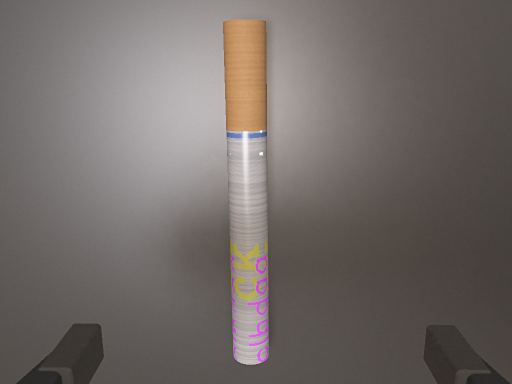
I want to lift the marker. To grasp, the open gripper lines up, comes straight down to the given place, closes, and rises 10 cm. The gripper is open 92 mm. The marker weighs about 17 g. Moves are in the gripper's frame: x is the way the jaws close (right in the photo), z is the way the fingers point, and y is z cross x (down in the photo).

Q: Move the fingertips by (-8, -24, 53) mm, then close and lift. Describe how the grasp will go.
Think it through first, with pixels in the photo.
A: Open fingertips: (124, 210) and (362, 210)
Their height above the table: 20 mm
Way in: clear.
Between the pads: nothing. They close 3 mm short of it.
Answer: The fingers miss it, and close on air.

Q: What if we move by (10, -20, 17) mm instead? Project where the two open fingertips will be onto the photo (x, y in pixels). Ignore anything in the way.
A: (146, 255) and (442, 255)

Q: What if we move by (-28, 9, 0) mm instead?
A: (10, 368) and (324, 370)
